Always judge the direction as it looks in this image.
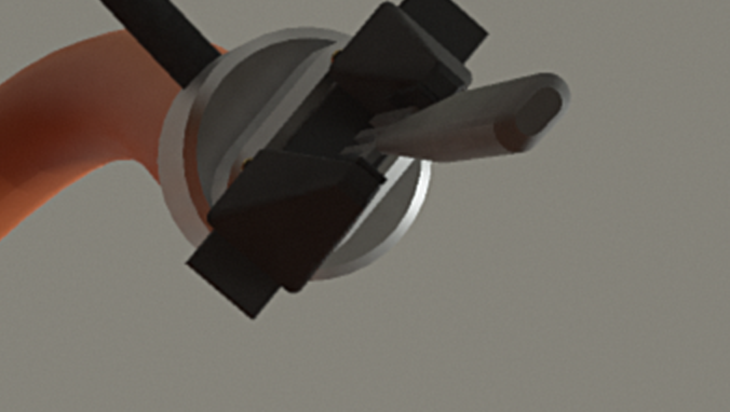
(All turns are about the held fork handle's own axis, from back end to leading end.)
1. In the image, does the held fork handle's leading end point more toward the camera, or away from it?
Toward

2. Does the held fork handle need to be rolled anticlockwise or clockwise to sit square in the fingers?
Anticlockwise

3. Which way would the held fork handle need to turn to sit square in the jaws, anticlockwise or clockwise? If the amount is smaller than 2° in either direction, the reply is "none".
Anticlockwise
